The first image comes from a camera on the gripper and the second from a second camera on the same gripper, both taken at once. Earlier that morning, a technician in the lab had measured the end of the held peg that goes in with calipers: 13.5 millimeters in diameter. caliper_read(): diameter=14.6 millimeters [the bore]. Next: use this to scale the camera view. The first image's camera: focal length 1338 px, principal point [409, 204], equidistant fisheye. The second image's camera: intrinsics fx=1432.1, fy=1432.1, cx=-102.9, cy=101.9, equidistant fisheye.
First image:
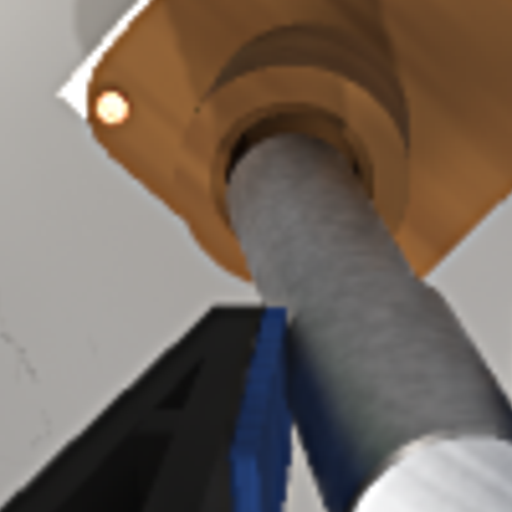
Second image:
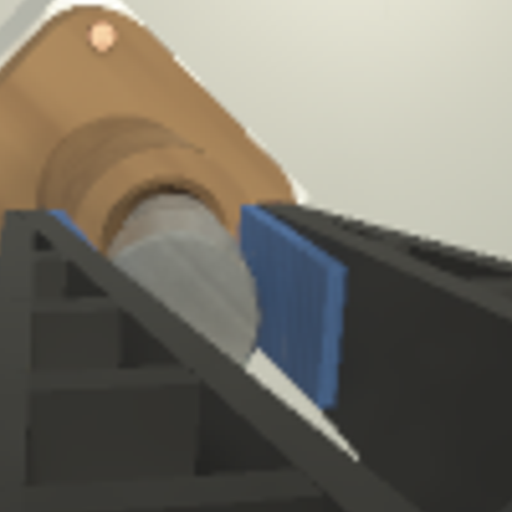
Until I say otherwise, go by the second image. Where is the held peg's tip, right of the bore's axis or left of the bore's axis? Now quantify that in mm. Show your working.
Leading end at [171, 244], bore at [165, 241]
Gap along the axis ≈ 1.6 mm
Pushed straight in, it lands at [168, 241]
Its miss has a component of 3.2 px right
Scale that way ≈ 7.35 px/mm
Offset = 3.2 / 7.35 = 0.4 mm
Final answer: 0.4 mm right

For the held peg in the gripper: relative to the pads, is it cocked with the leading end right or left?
right

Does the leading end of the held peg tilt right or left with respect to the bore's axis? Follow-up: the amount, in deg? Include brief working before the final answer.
Leading end at [171, 244]
50 mm back along its center line: [175, 305]
If it were straight, that would be at [309, 373]
The difference has a component of 131.3 px left
At about 9.81 px/mm, that's 131.3 / 9.81 = 13.4 mm
Its rear end leans asin(13.4 / 50) = 16° that way, so its leading end points right
Final answer: 16° right

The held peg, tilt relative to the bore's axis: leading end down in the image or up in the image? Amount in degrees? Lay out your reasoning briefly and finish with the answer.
Leading end at [171, 244]
50 mm back along its center line: [175, 305]
If it were straight, that would be at [309, 373]
The difference has a component of 67.7 px up in the image
At about 9.89 px/mm, that's 67.7 / 9.89 = 6.8 mm
Its rear end leans asin(6.8 / 50) = 8° that way, so its leading end points down in the image
Final answer: 8° down
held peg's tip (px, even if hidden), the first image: [286, 186]
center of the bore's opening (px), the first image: [292, 181]
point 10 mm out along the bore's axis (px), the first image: [284, 210]
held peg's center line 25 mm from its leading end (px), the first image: [342, 300]
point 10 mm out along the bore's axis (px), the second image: [186, 261]
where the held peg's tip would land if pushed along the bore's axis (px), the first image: [288, 181]
